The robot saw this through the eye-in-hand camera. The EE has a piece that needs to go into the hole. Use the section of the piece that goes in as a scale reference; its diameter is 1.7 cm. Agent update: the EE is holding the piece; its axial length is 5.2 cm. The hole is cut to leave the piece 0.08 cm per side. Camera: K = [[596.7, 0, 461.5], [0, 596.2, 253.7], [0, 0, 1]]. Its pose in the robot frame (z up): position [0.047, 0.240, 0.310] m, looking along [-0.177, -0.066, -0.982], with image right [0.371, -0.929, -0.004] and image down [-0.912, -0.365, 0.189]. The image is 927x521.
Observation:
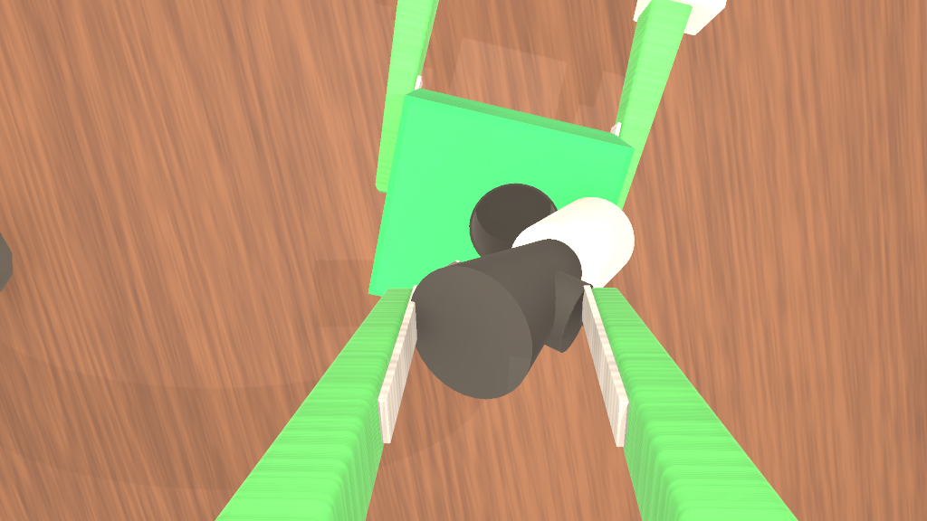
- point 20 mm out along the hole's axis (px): (517, 258)
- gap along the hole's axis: 5 mm
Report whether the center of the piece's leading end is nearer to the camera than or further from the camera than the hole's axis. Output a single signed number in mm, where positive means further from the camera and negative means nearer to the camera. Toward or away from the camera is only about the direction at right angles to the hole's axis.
5
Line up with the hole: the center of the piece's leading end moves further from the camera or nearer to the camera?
nearer
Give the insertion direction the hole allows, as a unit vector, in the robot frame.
[0.15, 0.00, -0.99]
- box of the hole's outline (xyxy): [472, 186, 557, 268]
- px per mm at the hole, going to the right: 4.6
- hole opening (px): (514, 228)
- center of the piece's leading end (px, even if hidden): (594, 236)
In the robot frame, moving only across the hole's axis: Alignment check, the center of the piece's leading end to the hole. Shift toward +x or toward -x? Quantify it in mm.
-x, 6 mm
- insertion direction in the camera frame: [0.06, -0.32, 0.94]
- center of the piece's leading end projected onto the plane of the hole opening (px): (591, 230)
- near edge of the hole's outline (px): (502, 188)
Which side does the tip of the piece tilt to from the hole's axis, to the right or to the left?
right
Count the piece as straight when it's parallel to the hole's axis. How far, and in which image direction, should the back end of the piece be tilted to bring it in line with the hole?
26° to the right
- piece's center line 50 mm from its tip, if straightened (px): (652, 350)
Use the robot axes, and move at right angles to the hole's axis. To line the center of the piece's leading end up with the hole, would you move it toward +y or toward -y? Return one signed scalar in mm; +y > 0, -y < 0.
15
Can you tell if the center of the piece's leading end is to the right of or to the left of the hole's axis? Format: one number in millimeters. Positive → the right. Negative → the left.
16
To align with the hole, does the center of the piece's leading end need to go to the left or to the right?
left
